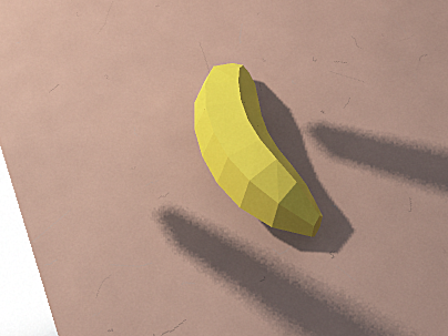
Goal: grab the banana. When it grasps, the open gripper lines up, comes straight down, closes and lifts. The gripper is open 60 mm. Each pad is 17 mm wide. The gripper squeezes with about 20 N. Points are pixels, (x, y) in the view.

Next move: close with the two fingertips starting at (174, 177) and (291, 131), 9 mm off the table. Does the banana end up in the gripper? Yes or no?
Yes
